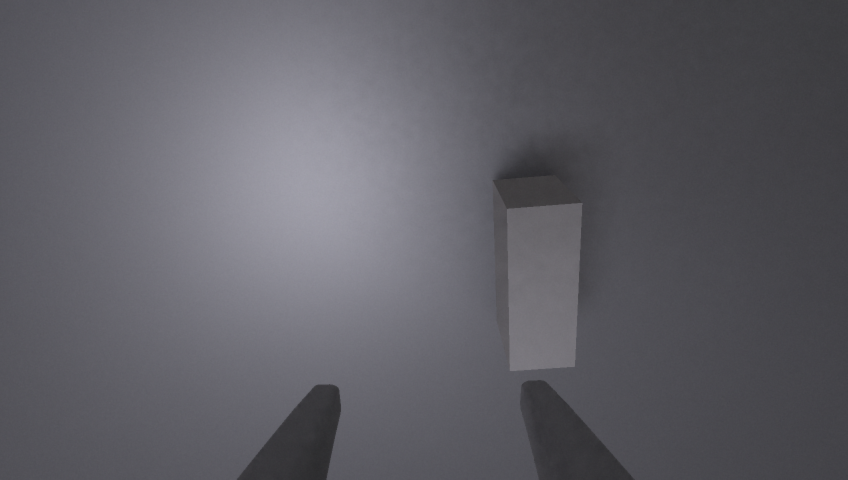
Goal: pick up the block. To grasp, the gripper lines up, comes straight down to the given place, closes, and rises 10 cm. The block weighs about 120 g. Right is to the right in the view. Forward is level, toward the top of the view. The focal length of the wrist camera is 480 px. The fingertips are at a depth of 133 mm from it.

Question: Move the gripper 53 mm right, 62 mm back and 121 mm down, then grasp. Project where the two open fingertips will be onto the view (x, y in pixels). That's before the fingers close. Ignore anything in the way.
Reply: (475, 337) and (565, 336)

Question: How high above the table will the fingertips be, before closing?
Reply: 19 mm

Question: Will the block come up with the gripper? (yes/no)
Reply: yes
